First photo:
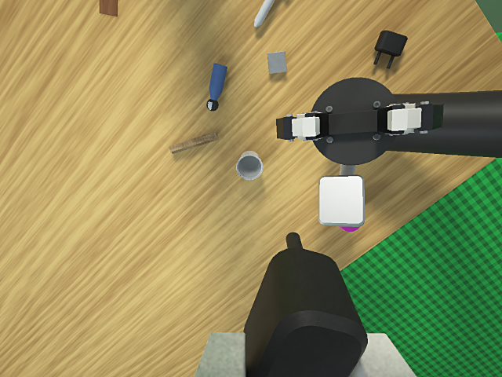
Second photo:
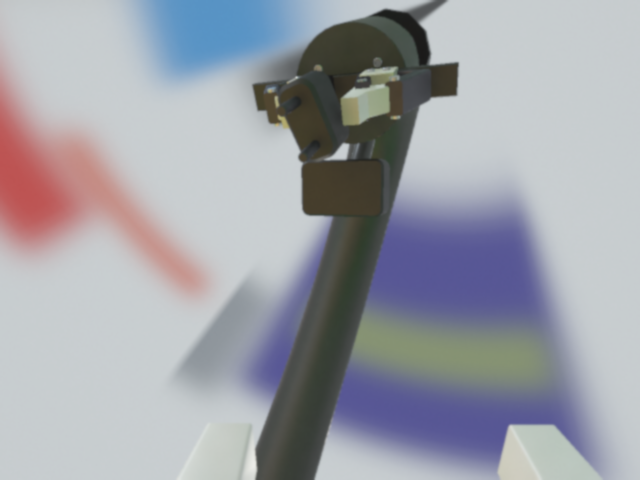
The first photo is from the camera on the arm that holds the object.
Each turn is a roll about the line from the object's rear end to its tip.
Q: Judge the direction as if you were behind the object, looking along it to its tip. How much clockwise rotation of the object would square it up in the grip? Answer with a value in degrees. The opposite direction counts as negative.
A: -17
